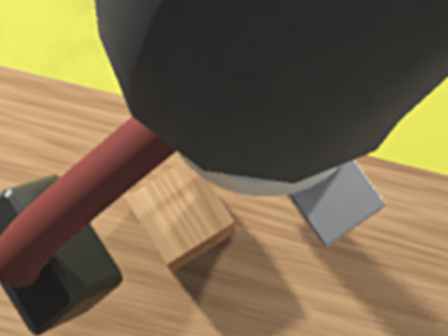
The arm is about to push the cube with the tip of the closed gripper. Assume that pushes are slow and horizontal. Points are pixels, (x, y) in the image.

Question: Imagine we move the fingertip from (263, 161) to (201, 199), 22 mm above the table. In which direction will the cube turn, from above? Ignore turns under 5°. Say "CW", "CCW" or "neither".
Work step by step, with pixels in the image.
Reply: In the image, it goes mostly left.
The center of mass is at (181, 215).
The push's line passes through the center of mass.
Pushing left, through the center of mass, slides it with almost no turn.
Answer: neither
